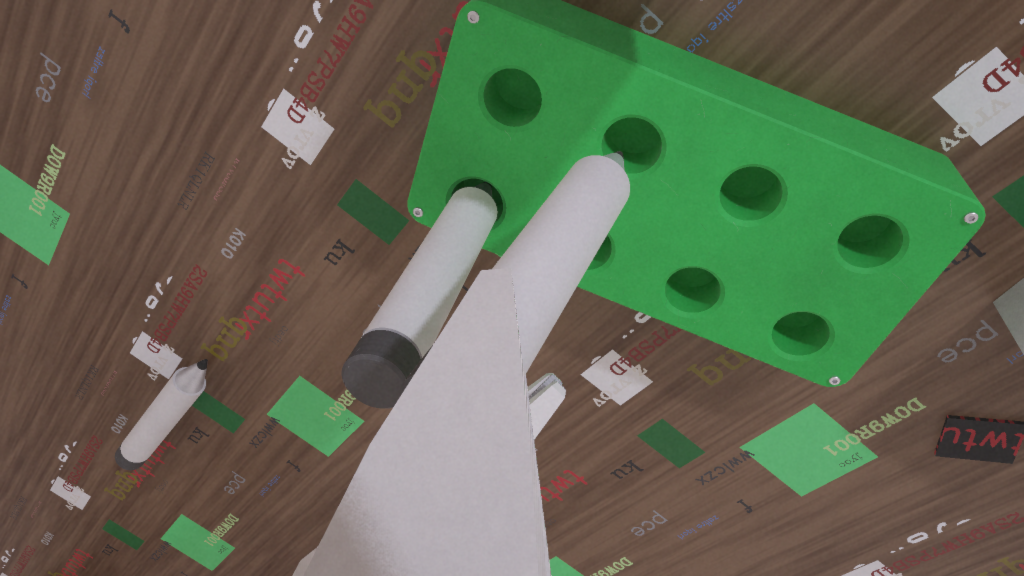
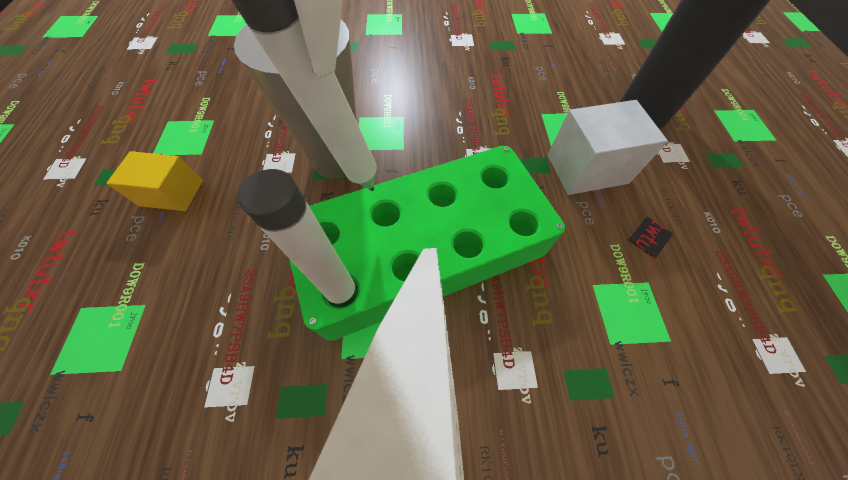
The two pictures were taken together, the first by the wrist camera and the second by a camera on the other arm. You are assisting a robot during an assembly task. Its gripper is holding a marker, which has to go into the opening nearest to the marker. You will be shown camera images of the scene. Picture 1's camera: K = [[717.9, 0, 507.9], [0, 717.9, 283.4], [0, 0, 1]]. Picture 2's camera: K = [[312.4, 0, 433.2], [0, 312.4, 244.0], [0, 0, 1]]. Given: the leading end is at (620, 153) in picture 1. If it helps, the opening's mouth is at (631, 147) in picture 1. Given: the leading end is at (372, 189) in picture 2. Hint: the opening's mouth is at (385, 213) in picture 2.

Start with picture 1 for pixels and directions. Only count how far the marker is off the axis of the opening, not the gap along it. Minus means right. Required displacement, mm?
-3.1 mm
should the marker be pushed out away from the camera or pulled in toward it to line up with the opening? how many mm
pushed out away from the camera, 6.5 mm
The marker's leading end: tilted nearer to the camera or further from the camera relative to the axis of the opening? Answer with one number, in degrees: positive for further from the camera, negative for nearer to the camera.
-2
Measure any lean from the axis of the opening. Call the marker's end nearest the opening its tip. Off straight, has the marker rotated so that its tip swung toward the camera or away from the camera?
Toward the camera
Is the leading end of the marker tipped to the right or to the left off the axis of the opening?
Right
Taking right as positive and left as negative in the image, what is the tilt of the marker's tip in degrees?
10°
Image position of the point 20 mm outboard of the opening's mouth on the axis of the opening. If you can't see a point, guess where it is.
(626, 171)
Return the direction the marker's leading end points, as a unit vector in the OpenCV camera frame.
[0.38, -0.52, 0.76]
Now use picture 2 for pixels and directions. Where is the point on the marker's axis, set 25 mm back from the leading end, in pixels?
(360, 168)
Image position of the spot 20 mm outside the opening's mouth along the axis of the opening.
(382, 196)
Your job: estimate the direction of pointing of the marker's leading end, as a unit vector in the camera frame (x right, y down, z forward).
[0.10, 0.34, 0.94]
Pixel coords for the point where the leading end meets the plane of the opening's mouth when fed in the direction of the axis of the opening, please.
(377, 208)
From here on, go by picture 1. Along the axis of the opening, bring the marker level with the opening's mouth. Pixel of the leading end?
(626, 128)
